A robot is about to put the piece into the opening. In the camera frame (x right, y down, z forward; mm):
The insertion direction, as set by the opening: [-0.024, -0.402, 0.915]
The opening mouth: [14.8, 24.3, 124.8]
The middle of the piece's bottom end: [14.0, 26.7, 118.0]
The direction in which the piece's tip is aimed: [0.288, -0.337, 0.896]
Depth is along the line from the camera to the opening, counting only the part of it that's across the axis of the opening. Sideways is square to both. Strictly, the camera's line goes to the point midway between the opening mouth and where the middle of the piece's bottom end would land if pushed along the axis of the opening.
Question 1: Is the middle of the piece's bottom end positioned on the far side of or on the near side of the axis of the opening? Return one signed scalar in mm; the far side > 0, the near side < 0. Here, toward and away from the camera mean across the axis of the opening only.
-0.8
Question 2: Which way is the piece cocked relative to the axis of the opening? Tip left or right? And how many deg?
17° right
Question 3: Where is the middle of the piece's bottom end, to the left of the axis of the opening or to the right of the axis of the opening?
left
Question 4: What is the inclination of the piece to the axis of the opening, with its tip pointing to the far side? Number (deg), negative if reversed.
7
